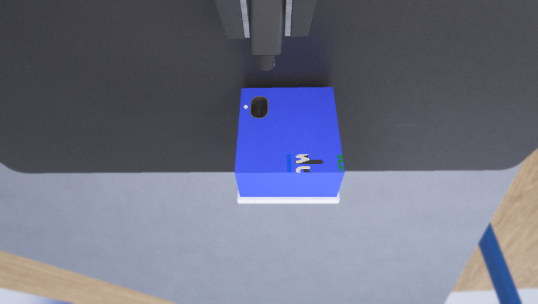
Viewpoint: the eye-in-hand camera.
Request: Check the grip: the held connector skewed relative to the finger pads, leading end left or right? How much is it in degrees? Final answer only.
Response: left, 3°

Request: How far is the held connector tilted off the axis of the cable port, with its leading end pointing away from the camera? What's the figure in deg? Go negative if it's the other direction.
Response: 0

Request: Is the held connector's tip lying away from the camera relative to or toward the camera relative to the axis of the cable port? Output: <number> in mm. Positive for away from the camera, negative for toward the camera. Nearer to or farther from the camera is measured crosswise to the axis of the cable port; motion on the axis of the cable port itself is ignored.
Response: -0.4

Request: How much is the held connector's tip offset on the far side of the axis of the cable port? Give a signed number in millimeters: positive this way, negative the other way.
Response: -0.4

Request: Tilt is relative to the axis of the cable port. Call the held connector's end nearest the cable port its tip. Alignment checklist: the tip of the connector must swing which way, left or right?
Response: right

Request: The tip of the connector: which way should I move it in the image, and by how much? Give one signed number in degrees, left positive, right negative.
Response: -3°
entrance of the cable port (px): [259, 107]
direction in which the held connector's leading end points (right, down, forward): [-0.02, 0.56, 0.83]
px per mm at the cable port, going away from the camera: 1.4
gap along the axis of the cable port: 30.8 mm
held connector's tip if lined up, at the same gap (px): [255, 60]
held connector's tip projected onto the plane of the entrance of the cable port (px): [267, 107]
